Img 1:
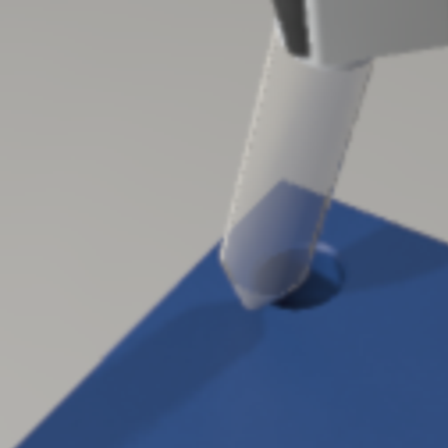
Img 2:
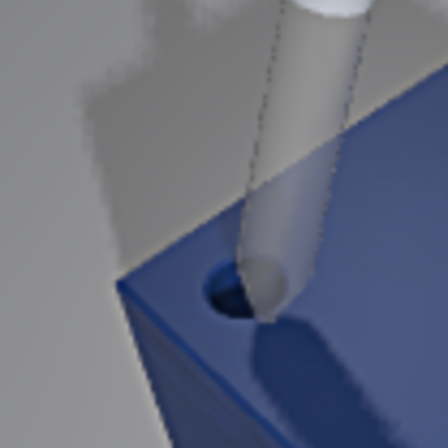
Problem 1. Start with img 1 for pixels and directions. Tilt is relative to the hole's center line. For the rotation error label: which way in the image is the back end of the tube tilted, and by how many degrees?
Right, 13°
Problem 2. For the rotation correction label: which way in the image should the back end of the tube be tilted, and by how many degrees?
Left, 13°
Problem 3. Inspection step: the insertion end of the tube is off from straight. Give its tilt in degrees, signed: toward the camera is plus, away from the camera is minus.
-14°
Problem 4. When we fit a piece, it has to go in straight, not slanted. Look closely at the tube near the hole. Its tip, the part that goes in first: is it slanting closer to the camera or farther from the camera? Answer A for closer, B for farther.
B
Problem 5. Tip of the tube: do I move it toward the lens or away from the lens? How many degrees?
Toward the lens, 14°
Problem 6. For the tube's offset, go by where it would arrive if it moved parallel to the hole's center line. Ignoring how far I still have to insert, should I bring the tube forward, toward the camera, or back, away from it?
I should bring it back.
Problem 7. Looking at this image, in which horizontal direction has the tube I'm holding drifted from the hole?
To the left.
